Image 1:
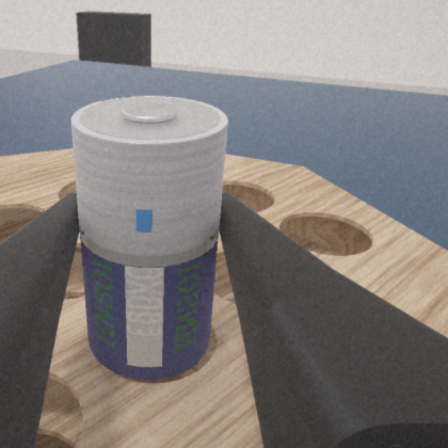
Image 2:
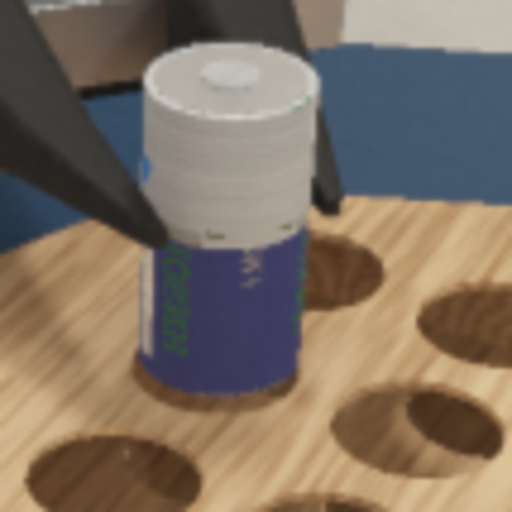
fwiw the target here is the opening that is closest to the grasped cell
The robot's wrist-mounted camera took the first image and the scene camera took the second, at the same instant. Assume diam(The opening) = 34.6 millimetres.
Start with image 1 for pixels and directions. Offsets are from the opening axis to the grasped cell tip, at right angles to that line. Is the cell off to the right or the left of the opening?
It's off to the left.
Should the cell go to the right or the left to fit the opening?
It should go to the right.
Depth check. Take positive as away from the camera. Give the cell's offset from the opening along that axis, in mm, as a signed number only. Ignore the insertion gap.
-2
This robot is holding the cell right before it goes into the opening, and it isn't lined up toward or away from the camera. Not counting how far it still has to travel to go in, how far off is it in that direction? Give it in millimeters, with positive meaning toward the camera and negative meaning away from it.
+2 mm
